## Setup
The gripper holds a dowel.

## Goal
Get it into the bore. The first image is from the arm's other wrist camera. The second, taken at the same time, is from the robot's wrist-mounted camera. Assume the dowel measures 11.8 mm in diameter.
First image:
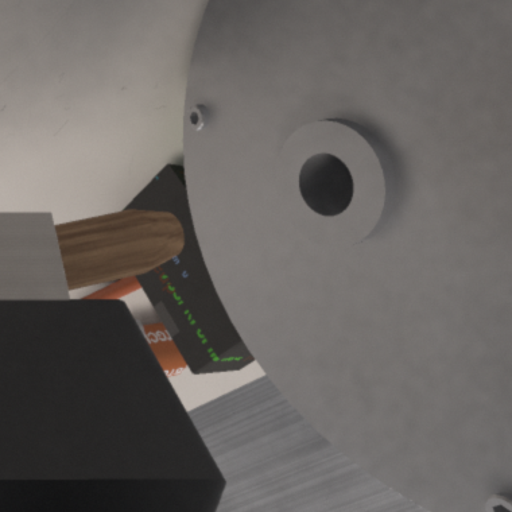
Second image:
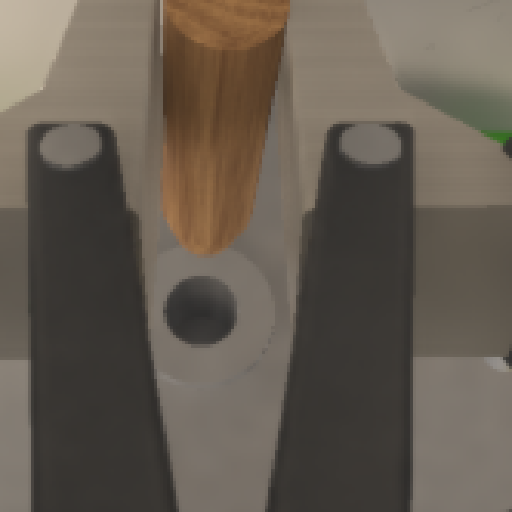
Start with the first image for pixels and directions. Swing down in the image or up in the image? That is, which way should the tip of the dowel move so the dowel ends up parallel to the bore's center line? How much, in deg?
1° up
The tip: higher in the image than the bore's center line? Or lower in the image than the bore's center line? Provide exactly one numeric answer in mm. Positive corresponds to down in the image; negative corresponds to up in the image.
2.3
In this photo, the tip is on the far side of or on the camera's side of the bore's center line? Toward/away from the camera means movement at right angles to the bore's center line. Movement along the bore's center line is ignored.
camera's side
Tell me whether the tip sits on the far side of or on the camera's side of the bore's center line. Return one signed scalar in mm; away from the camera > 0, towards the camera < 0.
-1.6
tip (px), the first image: (169, 234)
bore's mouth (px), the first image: (324, 184)
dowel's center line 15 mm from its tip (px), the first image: (95, 250)
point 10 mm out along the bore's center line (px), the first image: (280, 195)
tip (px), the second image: (205, 228)
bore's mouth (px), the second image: (201, 310)
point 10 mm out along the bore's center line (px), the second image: (201, 286)
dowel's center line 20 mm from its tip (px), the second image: (212, 150)
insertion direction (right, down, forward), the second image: [-0.03, 0.54, 0.84]
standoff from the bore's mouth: 35.6 mm
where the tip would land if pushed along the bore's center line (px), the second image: (202, 326)
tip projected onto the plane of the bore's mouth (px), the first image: (335, 194)
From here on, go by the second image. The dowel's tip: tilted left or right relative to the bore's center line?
left
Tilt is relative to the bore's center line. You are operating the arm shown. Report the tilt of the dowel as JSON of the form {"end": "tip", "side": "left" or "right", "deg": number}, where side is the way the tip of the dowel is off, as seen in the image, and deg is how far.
{"end": "tip", "side": "left", "deg": 2}
